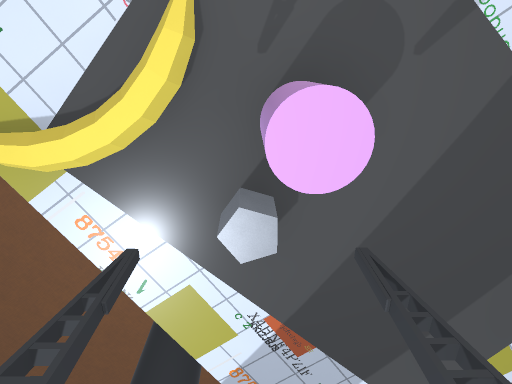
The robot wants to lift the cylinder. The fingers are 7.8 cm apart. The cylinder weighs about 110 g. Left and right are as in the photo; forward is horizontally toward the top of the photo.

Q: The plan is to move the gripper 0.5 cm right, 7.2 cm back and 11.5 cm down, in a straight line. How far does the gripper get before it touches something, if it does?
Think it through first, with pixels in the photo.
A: Path of the gripper's tip: (247, 253) to (255, 254)
Height above the table: 10.4 cm to -1.1 cm
After 12.4 cm, a finger hits the table at (308, 252).
Answer: About 12.4 cm
